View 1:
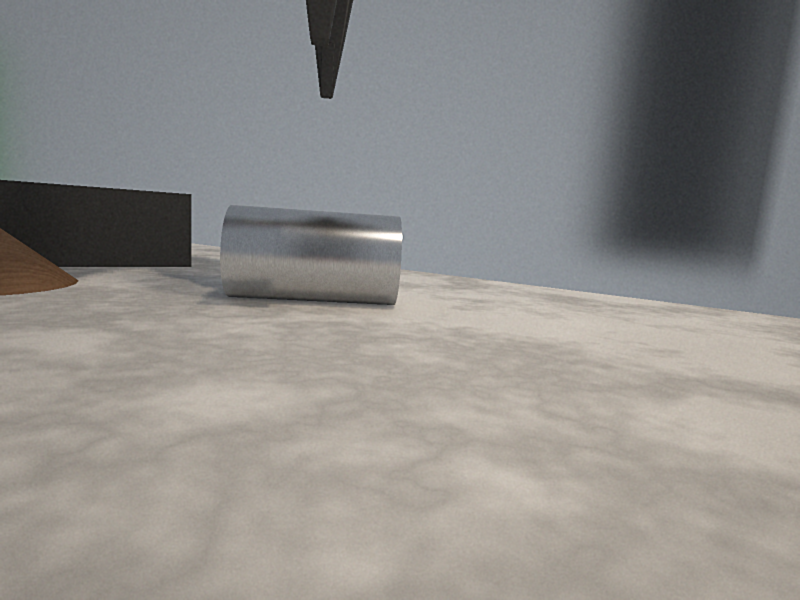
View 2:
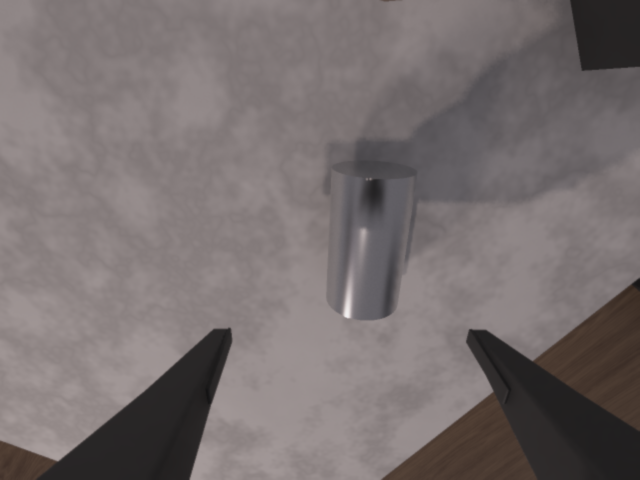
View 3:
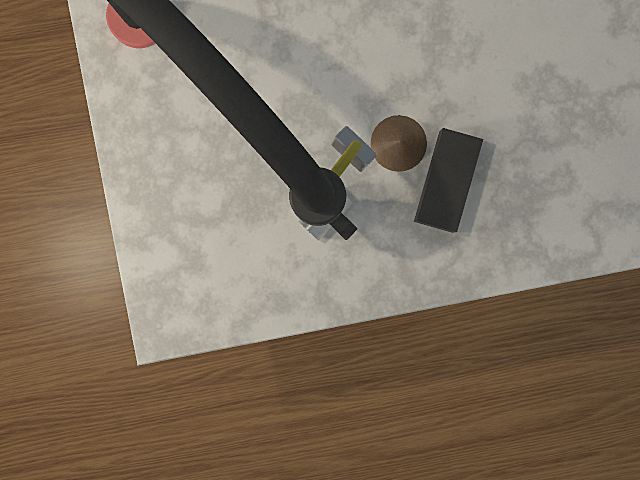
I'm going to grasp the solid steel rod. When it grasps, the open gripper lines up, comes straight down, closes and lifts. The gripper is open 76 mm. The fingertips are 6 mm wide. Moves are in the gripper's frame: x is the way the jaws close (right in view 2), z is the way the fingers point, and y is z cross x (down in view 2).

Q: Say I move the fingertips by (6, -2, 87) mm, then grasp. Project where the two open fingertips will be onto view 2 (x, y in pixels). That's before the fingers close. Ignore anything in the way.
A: (279, 226) and (415, 227)

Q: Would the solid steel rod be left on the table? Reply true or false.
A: false
